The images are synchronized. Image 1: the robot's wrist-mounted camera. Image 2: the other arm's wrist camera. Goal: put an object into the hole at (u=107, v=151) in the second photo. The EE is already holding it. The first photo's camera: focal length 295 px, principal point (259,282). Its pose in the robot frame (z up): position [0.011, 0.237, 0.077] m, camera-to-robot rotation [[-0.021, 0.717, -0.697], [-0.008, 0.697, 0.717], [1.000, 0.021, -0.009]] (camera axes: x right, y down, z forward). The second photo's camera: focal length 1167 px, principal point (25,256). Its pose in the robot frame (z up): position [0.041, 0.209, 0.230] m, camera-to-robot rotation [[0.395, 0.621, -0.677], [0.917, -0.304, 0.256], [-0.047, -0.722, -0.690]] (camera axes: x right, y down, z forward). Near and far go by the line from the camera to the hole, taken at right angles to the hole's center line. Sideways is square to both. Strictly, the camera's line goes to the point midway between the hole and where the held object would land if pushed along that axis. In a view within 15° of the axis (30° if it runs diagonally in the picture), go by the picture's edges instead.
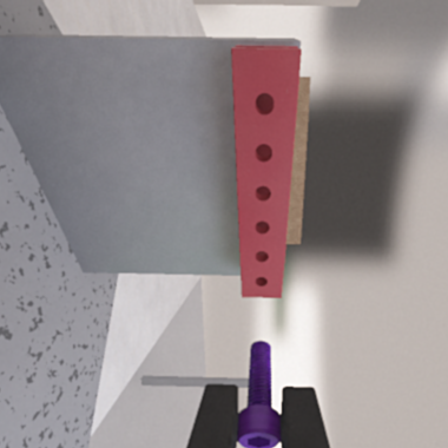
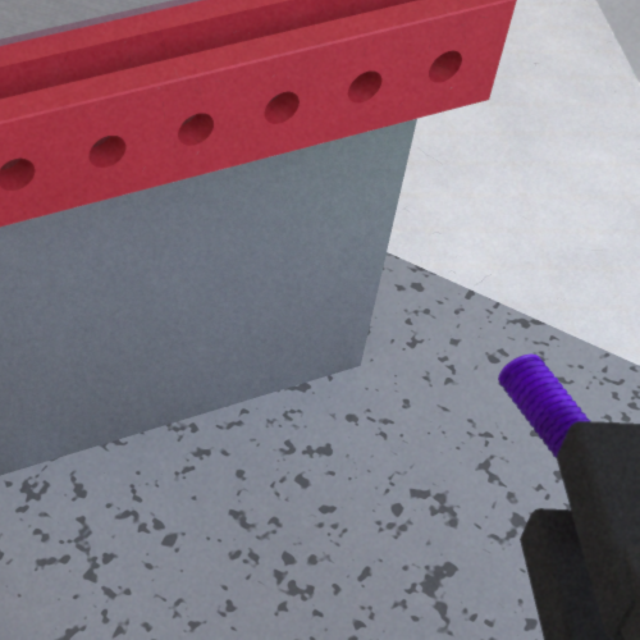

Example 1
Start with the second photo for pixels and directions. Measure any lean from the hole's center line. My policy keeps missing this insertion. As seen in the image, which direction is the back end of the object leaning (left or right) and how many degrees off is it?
Left, 3 degrees
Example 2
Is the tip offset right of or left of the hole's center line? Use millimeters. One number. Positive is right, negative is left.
37
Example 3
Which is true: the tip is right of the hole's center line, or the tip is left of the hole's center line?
right
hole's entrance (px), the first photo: (263,153)
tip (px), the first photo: (260,346)
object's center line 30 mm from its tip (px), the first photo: (259,429)
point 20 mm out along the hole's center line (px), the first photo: (263,168)
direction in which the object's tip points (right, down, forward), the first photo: [0.02, -0.61, 0.79]
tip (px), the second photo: (518,369)
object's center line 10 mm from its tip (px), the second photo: (553,414)
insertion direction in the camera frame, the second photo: [-0.32, -0.64, 0.70]
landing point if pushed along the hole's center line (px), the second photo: (290,103)
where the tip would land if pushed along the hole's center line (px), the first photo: (263,230)
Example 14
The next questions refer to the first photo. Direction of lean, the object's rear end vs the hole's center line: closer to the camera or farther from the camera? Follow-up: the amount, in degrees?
closer, 3 degrees
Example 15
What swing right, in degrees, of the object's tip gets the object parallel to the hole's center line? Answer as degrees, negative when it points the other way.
0
